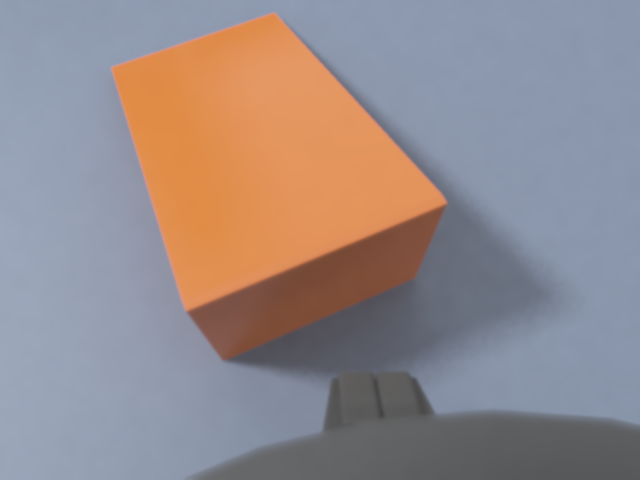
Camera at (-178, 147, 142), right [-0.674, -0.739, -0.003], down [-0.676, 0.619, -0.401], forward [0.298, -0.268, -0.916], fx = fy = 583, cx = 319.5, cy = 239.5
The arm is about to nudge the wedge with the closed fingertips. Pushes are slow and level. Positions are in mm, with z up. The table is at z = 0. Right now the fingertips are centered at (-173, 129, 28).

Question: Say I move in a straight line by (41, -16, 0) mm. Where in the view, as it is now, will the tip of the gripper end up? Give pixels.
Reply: (295, 208)

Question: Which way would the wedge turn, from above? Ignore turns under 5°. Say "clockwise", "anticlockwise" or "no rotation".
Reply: no rotation
